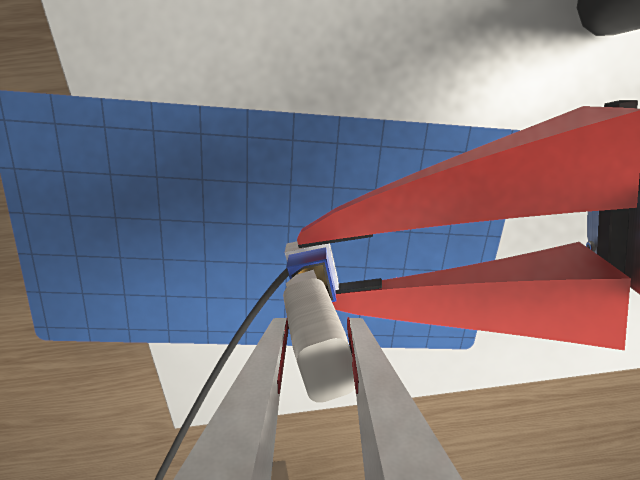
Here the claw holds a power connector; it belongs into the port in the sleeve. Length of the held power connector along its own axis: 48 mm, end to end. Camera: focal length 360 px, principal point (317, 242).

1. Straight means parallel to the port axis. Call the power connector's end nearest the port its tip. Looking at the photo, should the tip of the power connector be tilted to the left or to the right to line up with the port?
To the right.
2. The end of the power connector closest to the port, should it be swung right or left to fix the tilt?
It should be swung right.
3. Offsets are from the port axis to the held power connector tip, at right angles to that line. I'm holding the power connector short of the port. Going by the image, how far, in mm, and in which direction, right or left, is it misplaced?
3.2 mm, left
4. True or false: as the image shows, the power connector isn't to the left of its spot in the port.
False
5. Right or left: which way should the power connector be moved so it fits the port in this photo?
right
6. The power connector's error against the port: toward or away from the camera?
Away
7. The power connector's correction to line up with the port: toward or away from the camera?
Toward
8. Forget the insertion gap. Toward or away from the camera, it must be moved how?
Toward the camera
